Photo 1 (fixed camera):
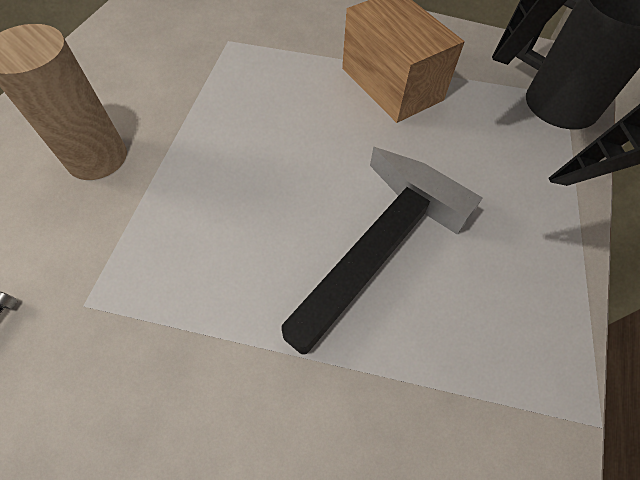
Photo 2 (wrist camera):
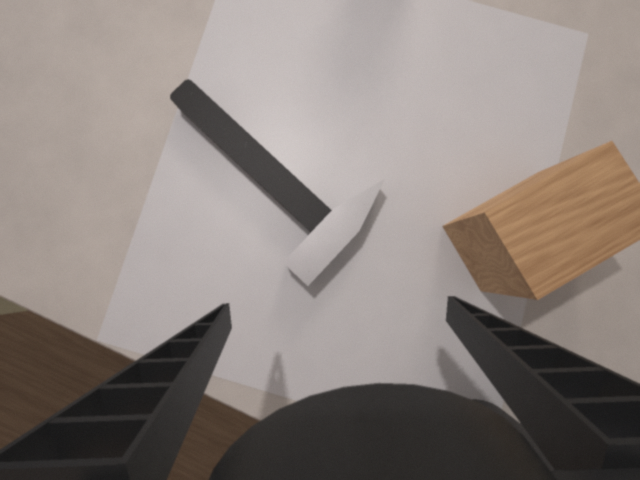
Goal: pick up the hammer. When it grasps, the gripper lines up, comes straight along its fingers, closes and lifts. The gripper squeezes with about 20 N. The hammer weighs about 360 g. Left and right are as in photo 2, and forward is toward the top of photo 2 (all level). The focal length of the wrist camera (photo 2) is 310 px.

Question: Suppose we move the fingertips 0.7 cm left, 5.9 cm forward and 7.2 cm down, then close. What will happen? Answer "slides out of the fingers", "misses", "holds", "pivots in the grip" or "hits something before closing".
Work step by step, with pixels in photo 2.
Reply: Open fingertips: (251, 217) and (393, 213)
Their height above the table: 1.7 cm
Way in: clear.
The fingers overlap it by 1.0 cm from their tips.
They meet a corner or a slope.
That's too steep for friction to hold.
Answer: slides out of the fingers
